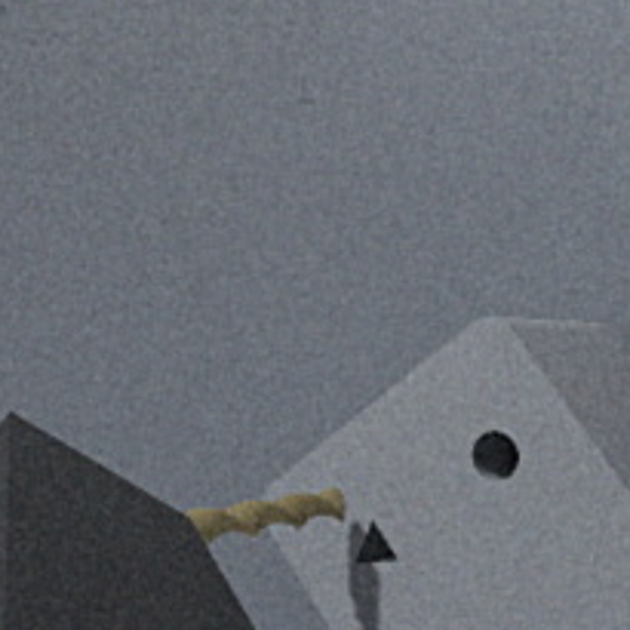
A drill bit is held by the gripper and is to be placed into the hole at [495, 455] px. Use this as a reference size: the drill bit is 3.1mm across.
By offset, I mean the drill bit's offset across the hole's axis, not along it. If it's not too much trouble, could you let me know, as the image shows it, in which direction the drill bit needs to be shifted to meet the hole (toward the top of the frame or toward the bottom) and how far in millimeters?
Toward the top of the frame, 2.7 mm
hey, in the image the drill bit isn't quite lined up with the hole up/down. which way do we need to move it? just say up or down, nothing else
up
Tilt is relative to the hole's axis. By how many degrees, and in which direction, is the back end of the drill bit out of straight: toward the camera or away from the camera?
2°, away from the camera
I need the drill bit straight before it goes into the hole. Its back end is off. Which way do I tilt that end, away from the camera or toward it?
Toward the camera.
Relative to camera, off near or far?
Far
